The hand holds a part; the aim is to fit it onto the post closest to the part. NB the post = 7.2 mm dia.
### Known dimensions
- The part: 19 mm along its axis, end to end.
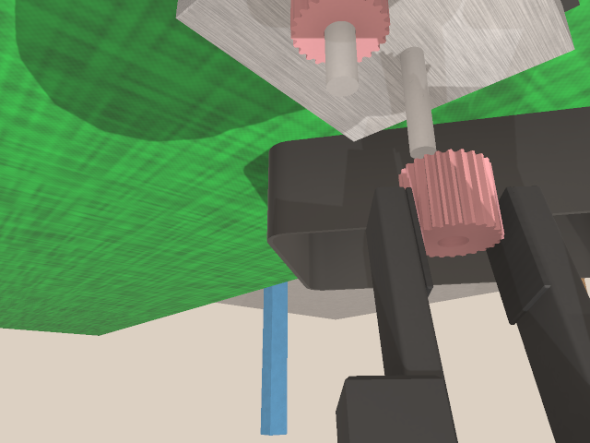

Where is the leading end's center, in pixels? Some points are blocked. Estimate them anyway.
[443, 173]

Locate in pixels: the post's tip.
[423, 152]

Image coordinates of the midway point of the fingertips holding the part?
[447, 210]

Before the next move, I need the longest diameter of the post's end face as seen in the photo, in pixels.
27 px

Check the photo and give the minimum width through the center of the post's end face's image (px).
12 px

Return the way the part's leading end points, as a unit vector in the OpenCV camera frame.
[0.01, -0.91, 0.41]

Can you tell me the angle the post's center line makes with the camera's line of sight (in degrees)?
61.5 degrees

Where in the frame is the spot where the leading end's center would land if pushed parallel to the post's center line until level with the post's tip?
[439, 141]

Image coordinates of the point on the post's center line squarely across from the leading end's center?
[426, 183]

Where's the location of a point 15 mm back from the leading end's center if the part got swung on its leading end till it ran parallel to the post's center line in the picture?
[450, 226]

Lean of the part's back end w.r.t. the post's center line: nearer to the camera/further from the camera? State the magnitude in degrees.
nearer, 3.0 degrees

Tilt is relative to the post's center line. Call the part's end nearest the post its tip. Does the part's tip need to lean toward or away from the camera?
It needs to lean toward the camera.

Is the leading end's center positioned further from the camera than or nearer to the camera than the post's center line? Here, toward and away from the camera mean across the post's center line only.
nearer
